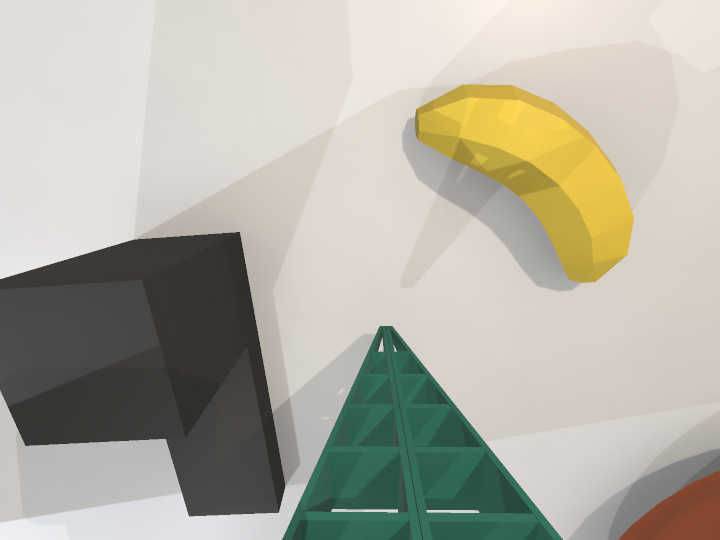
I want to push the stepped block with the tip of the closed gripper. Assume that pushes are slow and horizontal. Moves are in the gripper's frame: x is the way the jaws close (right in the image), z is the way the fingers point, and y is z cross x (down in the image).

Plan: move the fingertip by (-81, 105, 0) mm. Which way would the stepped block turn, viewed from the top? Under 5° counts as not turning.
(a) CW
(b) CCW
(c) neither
a
